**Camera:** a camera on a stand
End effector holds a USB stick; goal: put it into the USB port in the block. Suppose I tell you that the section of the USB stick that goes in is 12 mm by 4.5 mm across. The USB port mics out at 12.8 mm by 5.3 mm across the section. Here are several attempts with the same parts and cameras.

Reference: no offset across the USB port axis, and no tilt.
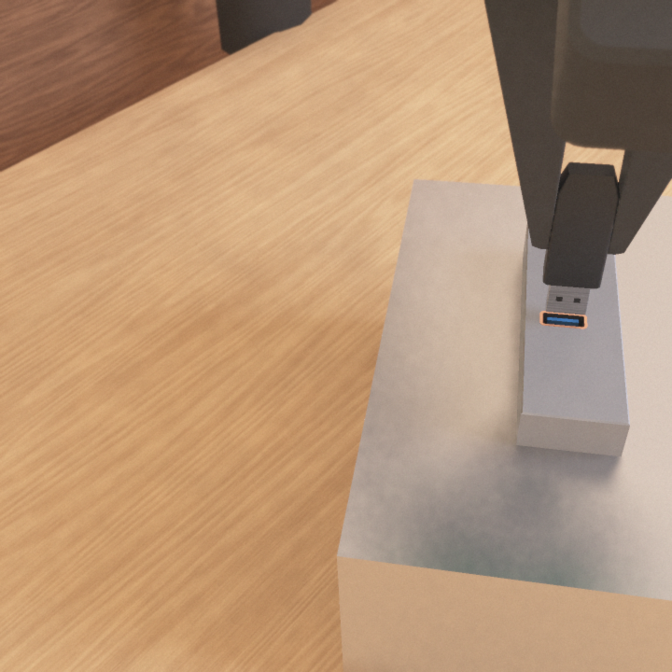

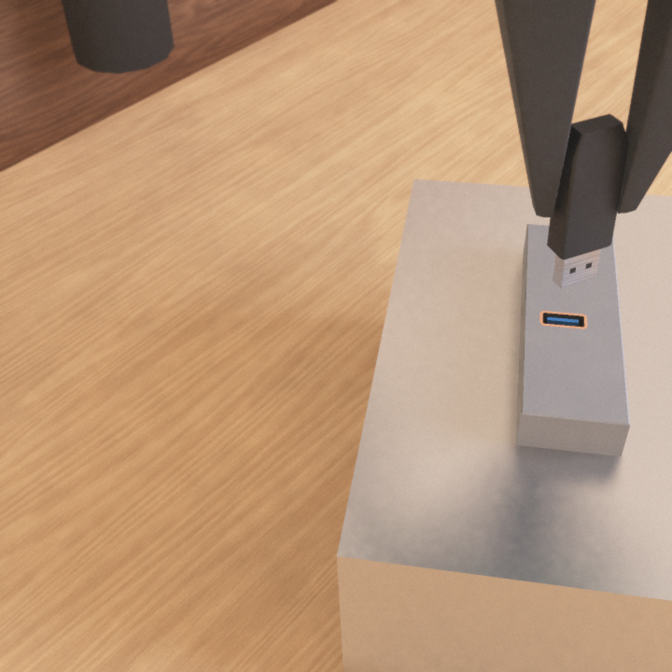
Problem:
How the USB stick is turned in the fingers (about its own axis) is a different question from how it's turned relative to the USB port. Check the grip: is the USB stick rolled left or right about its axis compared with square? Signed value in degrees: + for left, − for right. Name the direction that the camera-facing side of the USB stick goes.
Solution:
-19

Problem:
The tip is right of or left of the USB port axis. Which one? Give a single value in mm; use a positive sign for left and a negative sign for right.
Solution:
-0.9

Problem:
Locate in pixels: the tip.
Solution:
(574, 279)

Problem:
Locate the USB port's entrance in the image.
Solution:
(563, 319)

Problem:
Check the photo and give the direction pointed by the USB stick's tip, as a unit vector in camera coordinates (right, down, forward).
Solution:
[0.06, 0.75, 0.66]

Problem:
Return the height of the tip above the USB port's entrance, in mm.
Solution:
20.6 mm

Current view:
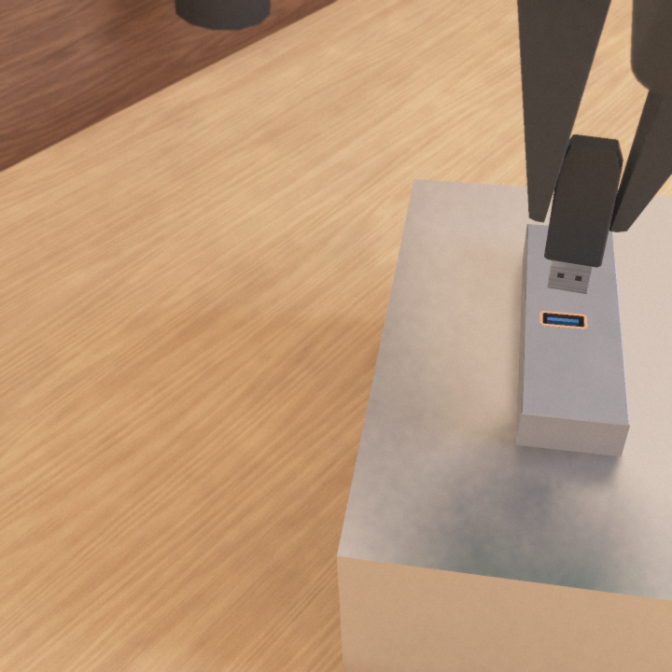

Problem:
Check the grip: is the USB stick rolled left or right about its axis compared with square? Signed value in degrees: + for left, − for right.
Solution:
10

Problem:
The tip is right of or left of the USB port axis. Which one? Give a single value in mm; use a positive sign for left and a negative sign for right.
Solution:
0.5

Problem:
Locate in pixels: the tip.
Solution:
(567, 287)

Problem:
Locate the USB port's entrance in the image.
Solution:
(563, 319)

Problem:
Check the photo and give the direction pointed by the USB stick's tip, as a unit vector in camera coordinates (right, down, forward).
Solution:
[0.03, 0.74, 0.68]

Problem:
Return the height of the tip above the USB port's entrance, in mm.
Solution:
11.1 mm

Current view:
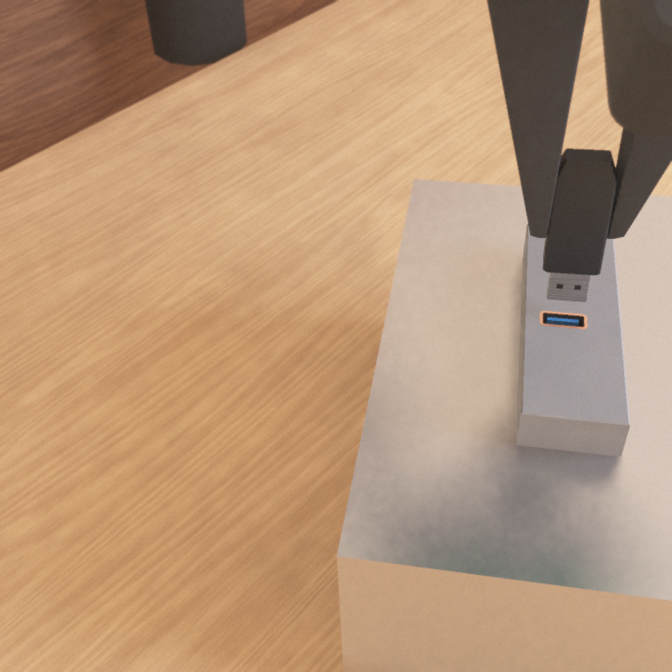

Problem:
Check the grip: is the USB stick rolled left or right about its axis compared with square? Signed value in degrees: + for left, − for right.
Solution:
7

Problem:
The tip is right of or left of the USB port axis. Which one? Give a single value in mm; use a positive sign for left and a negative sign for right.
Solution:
0.4

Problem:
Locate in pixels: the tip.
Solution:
(566, 296)

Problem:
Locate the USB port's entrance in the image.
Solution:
(563, 319)

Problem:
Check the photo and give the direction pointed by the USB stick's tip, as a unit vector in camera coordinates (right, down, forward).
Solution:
[0.06, 0.74, 0.67]

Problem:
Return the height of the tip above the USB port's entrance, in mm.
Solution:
6.9 mm

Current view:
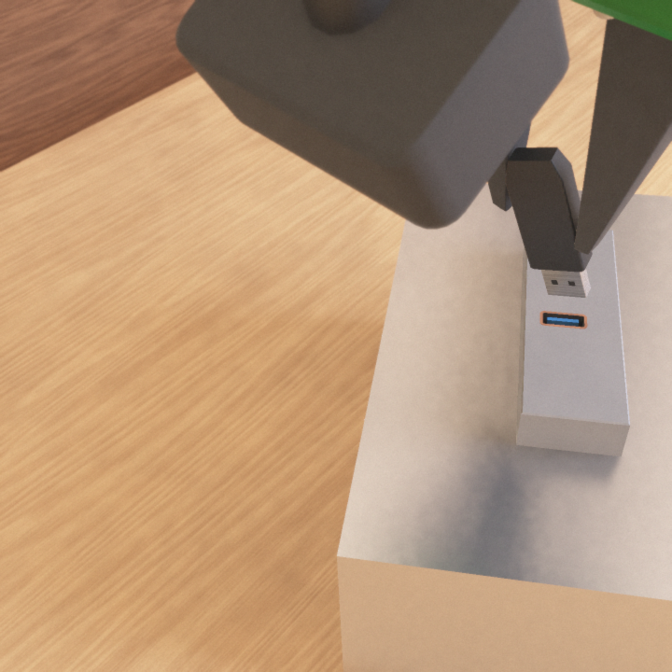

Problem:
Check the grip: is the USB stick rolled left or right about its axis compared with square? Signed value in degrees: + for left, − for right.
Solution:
-16

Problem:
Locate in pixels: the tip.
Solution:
(569, 291)

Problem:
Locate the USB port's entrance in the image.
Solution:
(563, 319)

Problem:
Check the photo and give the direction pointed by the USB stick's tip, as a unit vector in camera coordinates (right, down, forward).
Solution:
[0.36, 0.70, 0.62]

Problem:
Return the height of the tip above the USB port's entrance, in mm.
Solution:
13.5 mm

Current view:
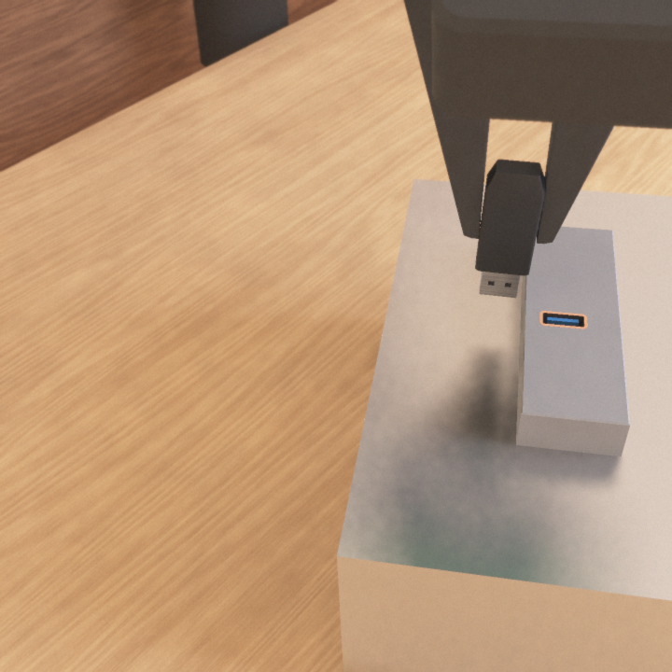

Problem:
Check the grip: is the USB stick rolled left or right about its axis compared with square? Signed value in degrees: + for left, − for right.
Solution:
0

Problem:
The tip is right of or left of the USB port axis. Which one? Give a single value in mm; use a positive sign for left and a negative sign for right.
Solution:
21.4

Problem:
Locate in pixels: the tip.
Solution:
(497, 291)

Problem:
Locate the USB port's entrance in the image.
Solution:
(563, 319)

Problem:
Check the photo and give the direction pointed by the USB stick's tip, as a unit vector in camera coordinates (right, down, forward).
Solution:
[0.02, 0.66, 0.75]

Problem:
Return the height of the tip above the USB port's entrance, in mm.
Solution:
0.9 mm

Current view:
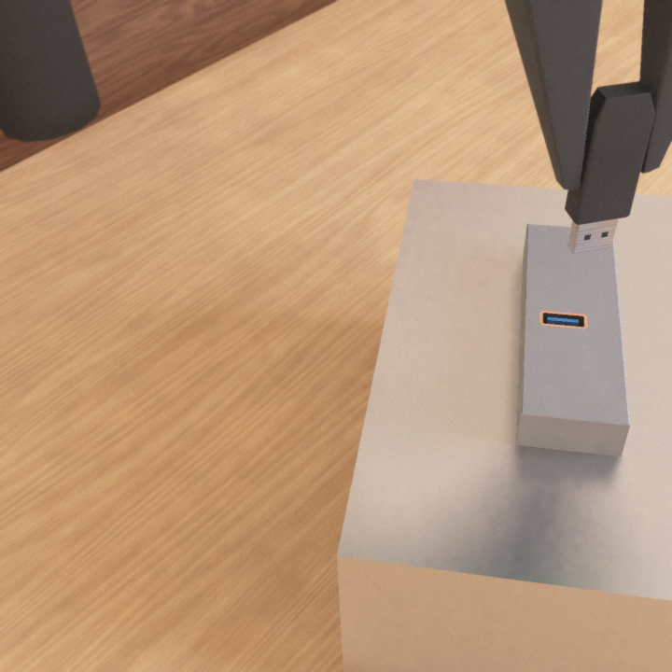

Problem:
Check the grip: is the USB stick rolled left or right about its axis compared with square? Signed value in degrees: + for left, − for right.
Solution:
0

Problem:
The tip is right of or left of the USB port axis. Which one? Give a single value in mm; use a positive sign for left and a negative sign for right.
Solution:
-3.4

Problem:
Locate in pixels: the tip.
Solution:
(589, 247)

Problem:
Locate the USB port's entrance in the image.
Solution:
(563, 319)

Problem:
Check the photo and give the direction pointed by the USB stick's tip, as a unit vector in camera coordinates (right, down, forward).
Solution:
[0.02, 0.73, 0.68]

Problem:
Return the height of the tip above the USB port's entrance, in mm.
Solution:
27.5 mm
